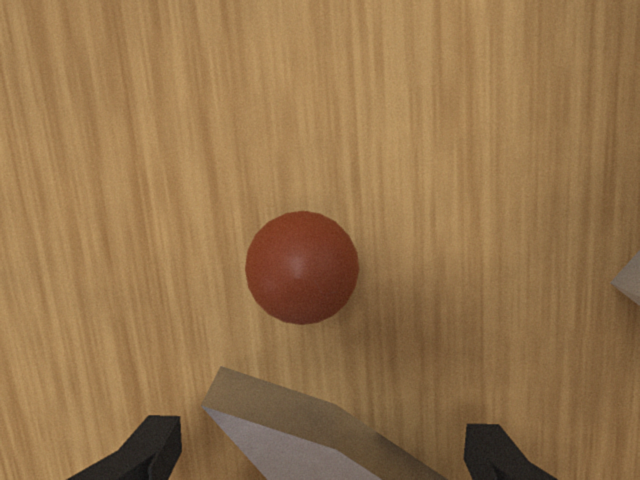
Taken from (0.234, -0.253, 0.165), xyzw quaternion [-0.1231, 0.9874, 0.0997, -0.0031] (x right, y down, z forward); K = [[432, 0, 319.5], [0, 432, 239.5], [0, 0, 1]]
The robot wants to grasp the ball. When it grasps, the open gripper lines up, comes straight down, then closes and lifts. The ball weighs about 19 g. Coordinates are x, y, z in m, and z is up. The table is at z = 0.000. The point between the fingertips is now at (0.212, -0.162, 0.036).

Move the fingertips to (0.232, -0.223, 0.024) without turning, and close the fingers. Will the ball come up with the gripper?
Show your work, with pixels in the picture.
Open fingertips: (169, 239) and (454, 245)
Their height above the table: 0.024 m
Way in: clear.
The fingers overlap it by 0.015 m from their tips.
Width at the pads: 0.036 m
Once gripped, the pads press on it about 15° from head-on.
Weight: about 19 g
Center of mass: (302, 267), 0.010 m horizontally from the middle of where it's gripped
The pads can hold that.
Answer: Yes

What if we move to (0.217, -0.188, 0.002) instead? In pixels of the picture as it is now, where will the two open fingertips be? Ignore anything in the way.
(208, 320) and (446, 326)

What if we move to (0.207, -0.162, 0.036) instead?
(197, 437) and (480, 445)

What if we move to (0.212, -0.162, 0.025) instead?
(191, 415) and (455, 421)

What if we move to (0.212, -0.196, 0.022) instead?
(212, 326) and (481, 332)

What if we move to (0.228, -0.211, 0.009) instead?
(186, 265) and (440, 270)

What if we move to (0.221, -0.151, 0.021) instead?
(166, 429) and (421, 435)

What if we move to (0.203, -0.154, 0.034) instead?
(206, 457) and (481, 464)
